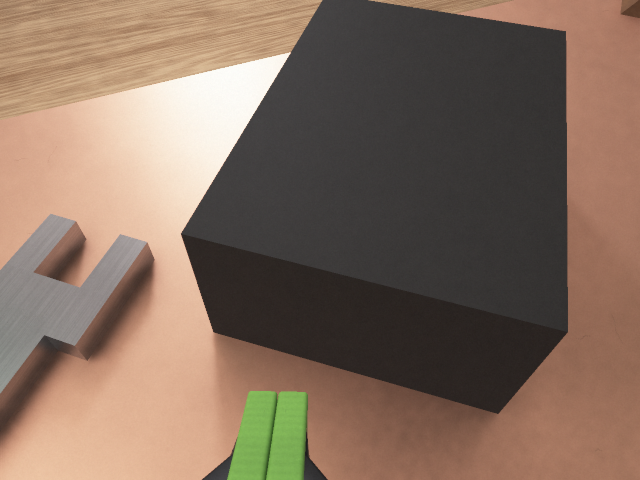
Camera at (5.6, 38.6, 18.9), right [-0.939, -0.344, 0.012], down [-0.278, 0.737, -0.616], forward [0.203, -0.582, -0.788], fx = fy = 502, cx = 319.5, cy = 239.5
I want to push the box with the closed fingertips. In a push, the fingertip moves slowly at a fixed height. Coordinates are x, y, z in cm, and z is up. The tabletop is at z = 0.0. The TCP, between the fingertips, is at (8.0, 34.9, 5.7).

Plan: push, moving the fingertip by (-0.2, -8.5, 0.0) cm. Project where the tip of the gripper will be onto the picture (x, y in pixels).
(375, 198)

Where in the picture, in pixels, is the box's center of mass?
(399, 173)

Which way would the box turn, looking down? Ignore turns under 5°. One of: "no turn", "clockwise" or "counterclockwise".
no turn
